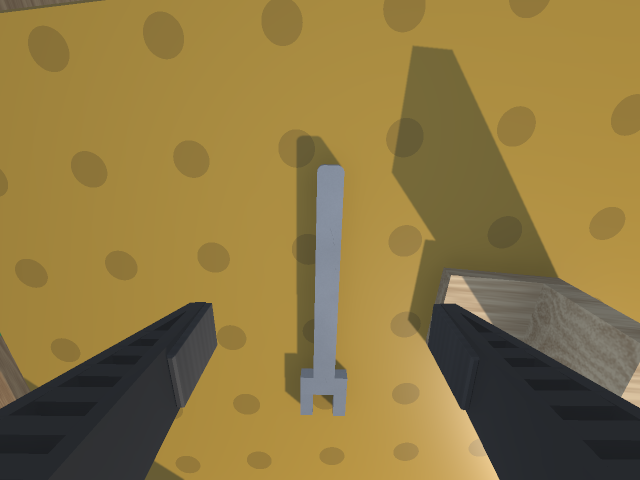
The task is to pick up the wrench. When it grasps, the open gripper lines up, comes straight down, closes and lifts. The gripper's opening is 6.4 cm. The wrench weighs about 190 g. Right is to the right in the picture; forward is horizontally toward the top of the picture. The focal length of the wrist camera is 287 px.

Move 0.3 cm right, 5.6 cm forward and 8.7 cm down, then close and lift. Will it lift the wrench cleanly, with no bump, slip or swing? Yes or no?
No

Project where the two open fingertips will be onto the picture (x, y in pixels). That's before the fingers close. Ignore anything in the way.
(267, 135) and (389, 135)

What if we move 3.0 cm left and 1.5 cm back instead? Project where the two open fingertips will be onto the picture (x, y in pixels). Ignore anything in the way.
(124, 364) and (327, 365)

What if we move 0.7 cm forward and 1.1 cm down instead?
(225, 286) and (420, 287)
